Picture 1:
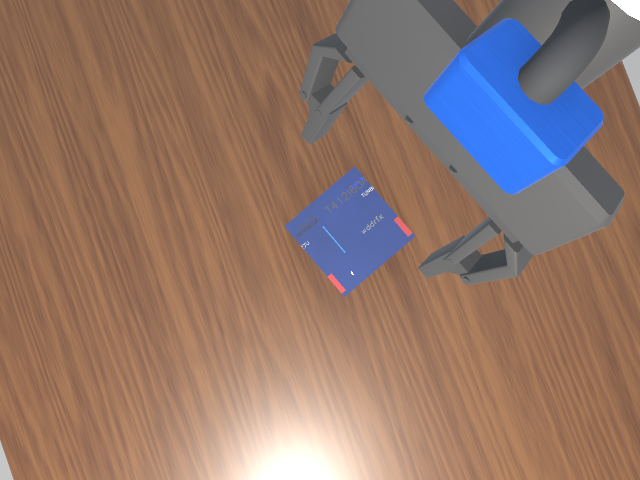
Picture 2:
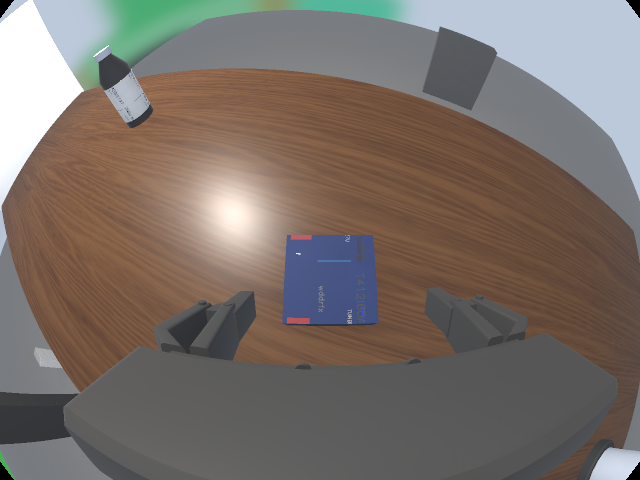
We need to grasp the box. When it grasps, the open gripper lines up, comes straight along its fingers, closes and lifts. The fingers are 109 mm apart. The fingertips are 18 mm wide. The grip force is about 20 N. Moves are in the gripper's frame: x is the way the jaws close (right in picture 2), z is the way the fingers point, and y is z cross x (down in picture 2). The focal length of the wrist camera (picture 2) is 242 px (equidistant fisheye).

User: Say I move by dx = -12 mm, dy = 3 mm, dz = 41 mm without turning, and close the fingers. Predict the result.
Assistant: It's held firmly, and lifts cleanly.

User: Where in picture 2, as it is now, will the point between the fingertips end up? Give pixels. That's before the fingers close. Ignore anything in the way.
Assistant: (323, 290)

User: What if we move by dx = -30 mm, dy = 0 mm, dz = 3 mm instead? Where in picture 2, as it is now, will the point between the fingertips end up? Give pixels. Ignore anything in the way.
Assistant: (294, 303)

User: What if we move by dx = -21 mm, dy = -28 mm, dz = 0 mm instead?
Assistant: (306, 261)

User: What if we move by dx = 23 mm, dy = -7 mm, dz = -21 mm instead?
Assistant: (387, 307)

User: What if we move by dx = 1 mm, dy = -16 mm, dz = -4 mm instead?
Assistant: (345, 282)
